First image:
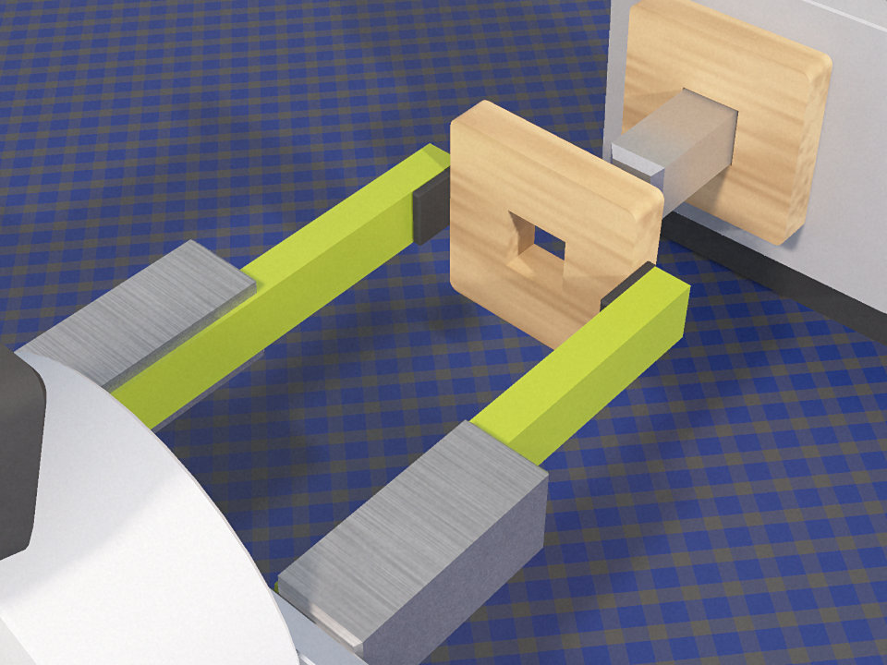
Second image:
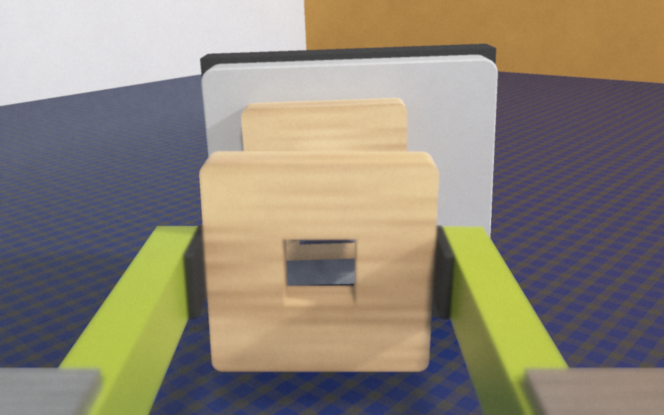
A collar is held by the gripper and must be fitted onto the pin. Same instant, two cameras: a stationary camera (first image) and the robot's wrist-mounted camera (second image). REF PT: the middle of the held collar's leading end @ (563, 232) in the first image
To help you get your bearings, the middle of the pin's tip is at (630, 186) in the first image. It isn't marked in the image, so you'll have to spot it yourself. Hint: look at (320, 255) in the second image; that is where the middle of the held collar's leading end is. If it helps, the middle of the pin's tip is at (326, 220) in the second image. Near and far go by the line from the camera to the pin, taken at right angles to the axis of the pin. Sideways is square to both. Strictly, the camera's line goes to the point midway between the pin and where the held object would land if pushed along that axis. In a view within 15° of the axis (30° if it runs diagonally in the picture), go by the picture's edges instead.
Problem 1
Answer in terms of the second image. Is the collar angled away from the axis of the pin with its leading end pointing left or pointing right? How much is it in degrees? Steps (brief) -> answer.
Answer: Leading end at (320, 255)
10 mm back along its center line: (319, 274)
If it were straight, that would be at (319, 274)
The difference has a component of 0.0 px left
At about 4.96 px/mm, that's 0.0 / 4.96 = 0.0 mm
Its tail end leans asin(0.0 / 10) = 0° that way
Final answer: 0°

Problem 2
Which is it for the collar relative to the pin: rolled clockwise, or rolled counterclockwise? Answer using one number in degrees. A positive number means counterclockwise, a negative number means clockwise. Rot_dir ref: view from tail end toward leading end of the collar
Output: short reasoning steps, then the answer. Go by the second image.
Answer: Across its leading end, its midline runs from (213, 254) to (427, 255)
Matched to the pin, that would run from (214, 258) to (427, 251)
So it's rolled about 2° clockwise
Final answer: -2

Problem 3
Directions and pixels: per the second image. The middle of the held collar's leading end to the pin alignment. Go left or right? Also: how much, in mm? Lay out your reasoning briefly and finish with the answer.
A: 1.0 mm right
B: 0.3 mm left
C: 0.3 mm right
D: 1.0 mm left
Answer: Leading end at (320, 255), pin at (326, 220)
Gap along the axis ≈ 21.6 mm
Pushed straight on, it lands at (322, 220)
Its miss has a component of 4.1 px left
Scale that way ≈ 4.05 px/mm
Offset = 4.1 / 4.05 = 1.0 mm
Final answer: A
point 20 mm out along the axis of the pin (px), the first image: (572, 231)
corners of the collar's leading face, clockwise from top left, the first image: (480, 96), (666, 191), (643, 363), (477, 266)
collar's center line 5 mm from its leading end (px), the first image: (548, 243)
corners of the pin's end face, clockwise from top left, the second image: (304, 202), (345, 200), (346, 238), (306, 240)
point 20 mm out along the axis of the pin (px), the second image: (325, 252)
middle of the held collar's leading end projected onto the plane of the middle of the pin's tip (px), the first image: (626, 183)

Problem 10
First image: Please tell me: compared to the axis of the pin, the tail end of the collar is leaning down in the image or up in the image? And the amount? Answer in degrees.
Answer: 0°
